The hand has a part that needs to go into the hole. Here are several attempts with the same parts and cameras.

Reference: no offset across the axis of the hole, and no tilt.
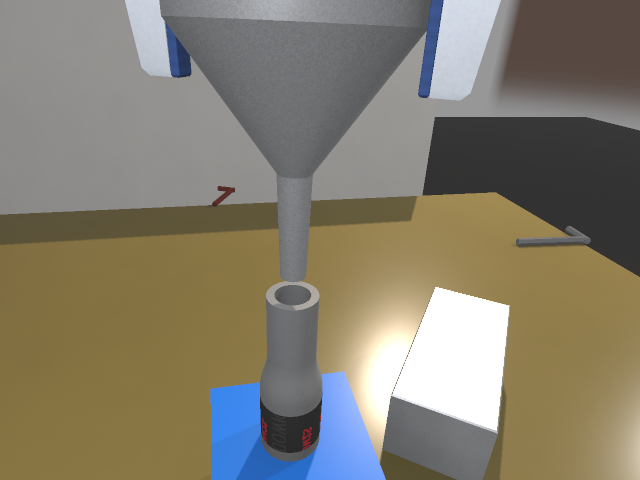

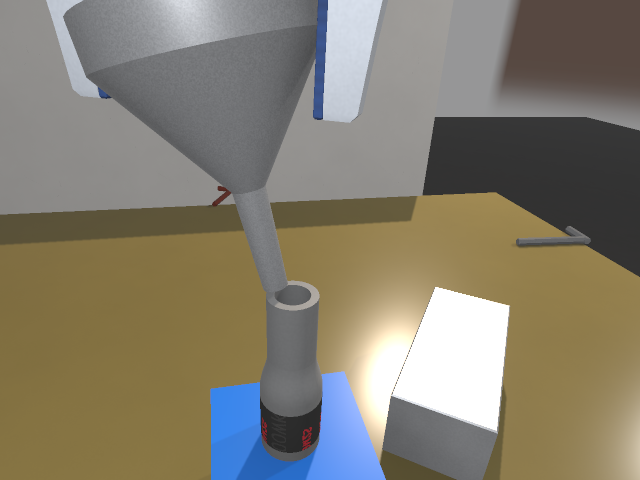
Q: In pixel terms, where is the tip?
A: [275, 285]
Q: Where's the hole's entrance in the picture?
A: [292, 294]
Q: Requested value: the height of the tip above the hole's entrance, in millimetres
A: 1 mm

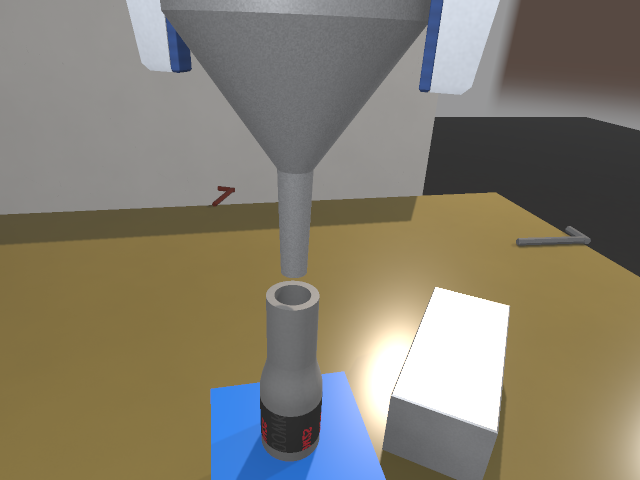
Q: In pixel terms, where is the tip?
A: [293, 271]
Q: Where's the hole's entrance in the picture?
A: [292, 294]
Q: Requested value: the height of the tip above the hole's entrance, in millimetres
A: 7 mm
